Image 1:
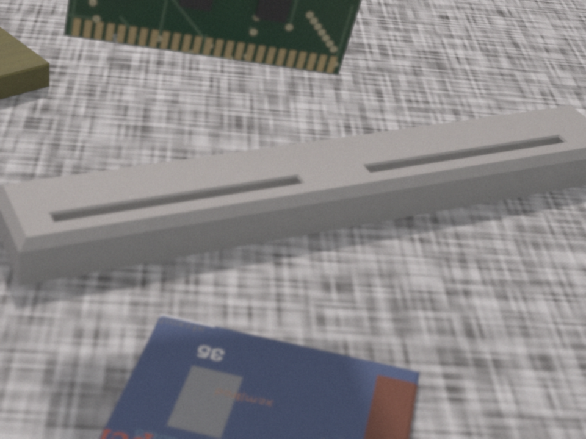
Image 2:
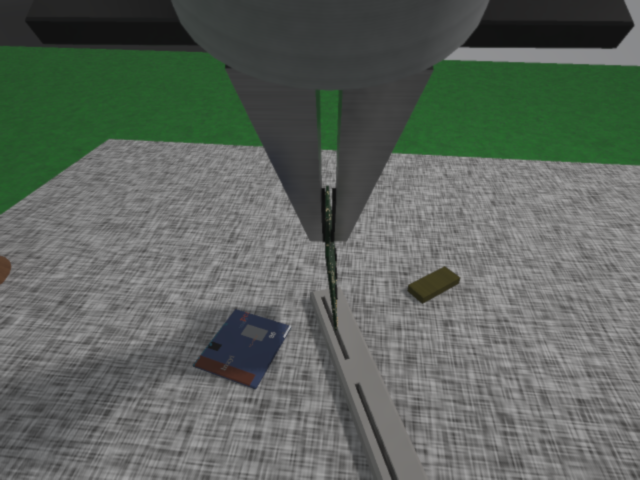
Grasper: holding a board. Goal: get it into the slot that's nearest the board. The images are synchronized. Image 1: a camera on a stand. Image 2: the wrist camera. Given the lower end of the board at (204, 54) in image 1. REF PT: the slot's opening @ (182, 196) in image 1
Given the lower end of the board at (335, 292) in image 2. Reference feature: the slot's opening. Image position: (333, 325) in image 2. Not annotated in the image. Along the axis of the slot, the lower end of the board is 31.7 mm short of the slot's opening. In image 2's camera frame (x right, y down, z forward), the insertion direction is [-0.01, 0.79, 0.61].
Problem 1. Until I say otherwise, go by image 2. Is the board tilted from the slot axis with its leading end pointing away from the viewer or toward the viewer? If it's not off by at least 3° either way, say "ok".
away

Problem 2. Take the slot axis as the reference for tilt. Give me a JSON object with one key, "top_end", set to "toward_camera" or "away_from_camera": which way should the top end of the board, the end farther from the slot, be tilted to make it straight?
{"top_end": "away_from_camera"}

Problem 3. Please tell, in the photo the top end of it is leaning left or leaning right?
left

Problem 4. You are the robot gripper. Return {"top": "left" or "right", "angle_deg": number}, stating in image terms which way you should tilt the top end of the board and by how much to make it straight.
{"top": "right", "angle_deg": 5}

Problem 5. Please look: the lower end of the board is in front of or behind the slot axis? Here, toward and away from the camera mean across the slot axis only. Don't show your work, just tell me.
in front

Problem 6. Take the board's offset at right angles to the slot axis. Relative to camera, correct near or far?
Far

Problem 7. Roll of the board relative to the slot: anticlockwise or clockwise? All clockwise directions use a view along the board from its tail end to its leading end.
clockwise

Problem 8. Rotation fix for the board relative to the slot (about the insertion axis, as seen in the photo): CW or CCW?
CCW
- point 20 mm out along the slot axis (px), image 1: (188, 109)
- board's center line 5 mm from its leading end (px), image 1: (210, 31)
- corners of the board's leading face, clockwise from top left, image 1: (67, 32), (333, 70), (335, 75), (67, 36)
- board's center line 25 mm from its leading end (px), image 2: (332, 263)
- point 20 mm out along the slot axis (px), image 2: (334, 303)
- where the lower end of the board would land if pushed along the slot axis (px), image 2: (334, 327)
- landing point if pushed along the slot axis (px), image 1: (193, 196)

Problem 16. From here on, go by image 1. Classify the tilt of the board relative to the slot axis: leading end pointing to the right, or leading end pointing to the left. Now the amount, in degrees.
7° left

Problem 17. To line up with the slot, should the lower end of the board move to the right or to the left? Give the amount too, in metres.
0.0023 m left

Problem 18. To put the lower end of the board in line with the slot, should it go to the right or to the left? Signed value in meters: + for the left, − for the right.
+0.0023
